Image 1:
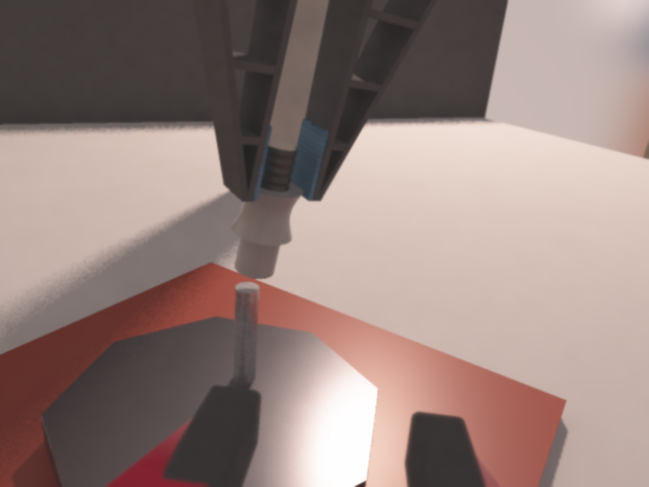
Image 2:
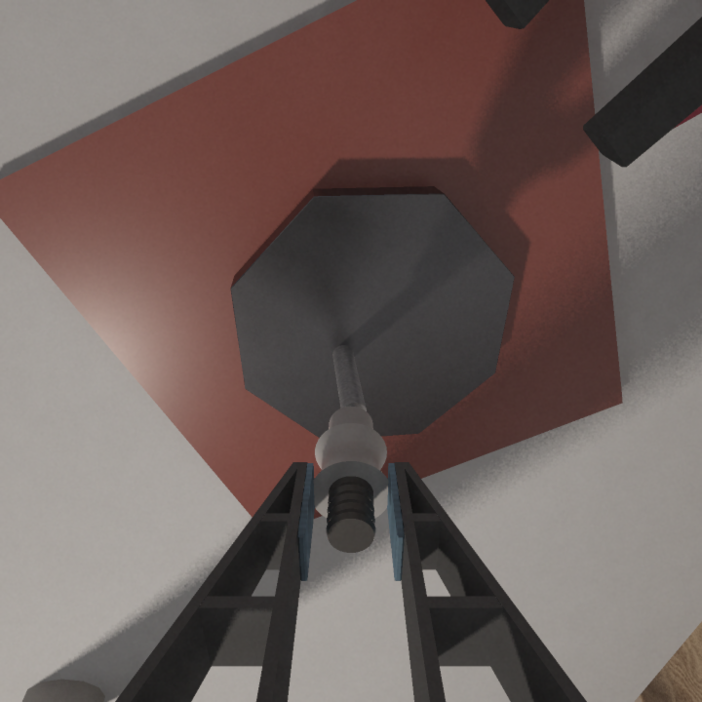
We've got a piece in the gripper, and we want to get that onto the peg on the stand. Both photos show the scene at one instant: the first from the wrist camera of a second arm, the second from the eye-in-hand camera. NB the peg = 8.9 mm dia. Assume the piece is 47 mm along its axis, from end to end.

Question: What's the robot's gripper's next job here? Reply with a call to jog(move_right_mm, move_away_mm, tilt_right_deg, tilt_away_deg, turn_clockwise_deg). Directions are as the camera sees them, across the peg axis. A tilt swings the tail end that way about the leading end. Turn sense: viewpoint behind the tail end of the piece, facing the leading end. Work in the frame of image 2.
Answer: jog(1.8, 1.4, 6, 7, 0)
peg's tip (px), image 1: (247, 287)
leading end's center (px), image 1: (254, 269)
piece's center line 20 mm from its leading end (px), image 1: (264, 219)
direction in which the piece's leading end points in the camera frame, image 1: [-0.24, 0.89, 0.39]
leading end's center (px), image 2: (350, 424)
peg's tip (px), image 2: (354, 412)
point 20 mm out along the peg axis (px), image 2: (361, 452)
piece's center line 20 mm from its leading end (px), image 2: (350, 462)
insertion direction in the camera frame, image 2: [-0.11, -0.51, 0.85]
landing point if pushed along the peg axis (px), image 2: (348, 410)
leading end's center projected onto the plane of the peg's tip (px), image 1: (253, 287)
